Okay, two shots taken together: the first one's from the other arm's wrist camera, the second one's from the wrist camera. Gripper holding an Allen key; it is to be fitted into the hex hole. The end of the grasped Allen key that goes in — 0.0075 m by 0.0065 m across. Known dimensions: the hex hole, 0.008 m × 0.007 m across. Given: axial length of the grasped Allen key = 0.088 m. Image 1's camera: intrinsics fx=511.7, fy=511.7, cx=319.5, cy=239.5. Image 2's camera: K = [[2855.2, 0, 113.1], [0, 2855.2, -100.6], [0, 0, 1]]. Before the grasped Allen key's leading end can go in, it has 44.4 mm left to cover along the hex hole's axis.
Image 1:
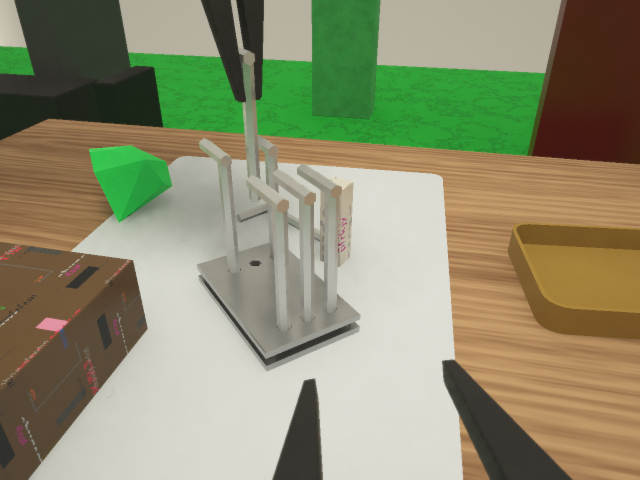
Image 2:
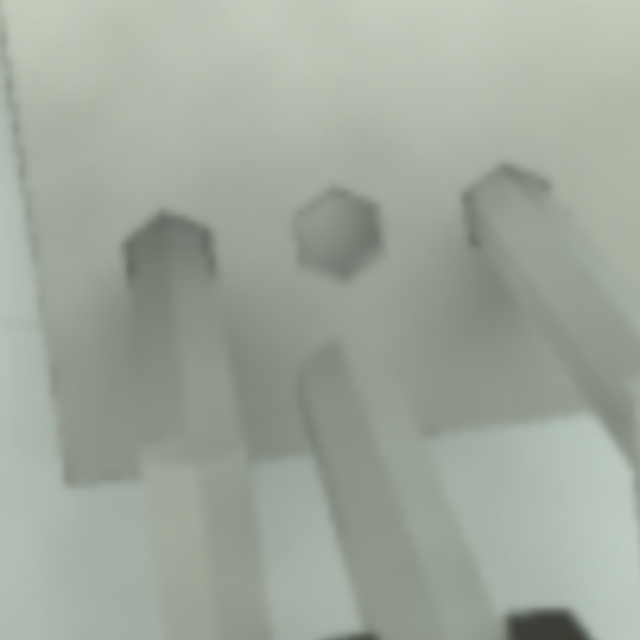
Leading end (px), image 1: [255, 199]
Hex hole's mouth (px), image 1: [255, 262]
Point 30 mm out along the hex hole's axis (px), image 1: [252, 222]
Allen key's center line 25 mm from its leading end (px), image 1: [252, 161]
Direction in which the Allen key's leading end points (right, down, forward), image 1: [0.00, 0.86, 0.51]
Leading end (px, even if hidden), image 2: [344, 384]
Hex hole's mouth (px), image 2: [340, 236]
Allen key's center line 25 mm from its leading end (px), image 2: [378, 482]
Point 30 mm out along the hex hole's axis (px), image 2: [373, 312]
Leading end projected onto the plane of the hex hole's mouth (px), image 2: [300, 258]
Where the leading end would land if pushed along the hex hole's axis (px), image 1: [259, 260]
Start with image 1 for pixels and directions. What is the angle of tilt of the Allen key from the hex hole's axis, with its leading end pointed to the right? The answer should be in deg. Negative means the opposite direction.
0
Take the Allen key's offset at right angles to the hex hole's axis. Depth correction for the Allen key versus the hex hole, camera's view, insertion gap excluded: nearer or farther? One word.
nearer
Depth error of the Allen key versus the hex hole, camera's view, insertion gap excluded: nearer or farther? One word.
farther
